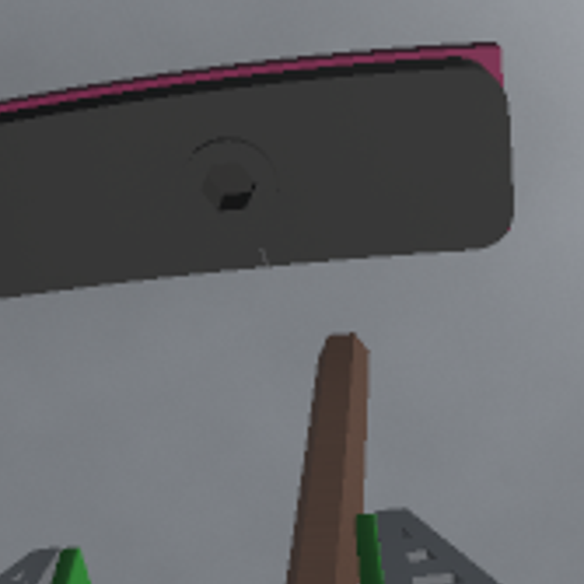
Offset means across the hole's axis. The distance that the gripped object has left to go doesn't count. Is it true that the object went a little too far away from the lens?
Yes
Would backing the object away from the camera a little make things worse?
Yes
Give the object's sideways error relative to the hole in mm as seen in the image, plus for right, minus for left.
+20.8 mm
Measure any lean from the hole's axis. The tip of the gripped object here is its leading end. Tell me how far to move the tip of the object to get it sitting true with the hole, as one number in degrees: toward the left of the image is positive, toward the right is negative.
2.7°
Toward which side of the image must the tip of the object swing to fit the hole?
Left
